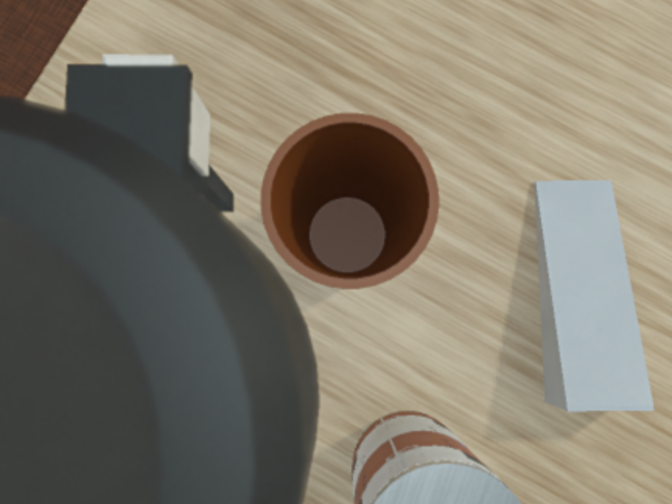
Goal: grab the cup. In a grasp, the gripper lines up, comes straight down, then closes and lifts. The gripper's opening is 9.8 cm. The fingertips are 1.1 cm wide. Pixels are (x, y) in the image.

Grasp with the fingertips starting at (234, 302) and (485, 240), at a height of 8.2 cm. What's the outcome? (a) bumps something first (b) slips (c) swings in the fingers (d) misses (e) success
b
